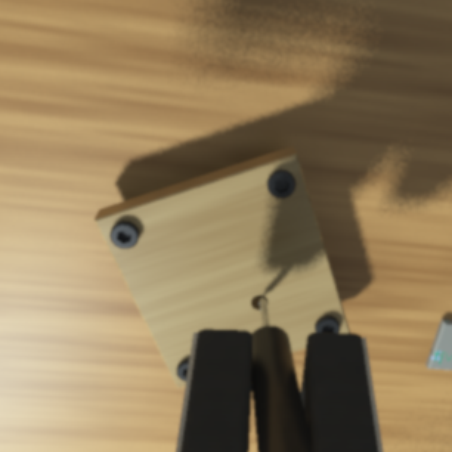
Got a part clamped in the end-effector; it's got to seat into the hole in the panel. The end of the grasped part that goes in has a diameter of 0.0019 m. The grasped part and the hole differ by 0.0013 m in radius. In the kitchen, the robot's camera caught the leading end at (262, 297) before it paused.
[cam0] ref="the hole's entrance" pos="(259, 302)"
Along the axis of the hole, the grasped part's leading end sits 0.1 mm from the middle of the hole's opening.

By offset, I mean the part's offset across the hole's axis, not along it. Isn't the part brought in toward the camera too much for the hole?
Yes

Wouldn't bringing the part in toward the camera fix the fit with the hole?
No

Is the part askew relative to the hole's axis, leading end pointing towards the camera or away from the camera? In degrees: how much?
0 degrees

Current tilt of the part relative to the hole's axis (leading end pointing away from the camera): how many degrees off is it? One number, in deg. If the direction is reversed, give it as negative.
0
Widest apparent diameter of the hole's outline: 18 px
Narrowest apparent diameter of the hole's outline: 15 px
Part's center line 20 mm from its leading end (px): (269, 344)
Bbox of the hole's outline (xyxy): [250, 294, 268, 310]
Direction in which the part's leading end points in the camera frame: [-0.09, -0.41, 0.91]
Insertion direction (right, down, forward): [-0.09, -0.41, 0.91]
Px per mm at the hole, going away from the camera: 3.3
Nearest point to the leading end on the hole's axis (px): (259, 302)
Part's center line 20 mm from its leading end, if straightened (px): (269, 344)
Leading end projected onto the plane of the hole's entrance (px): (262, 296)
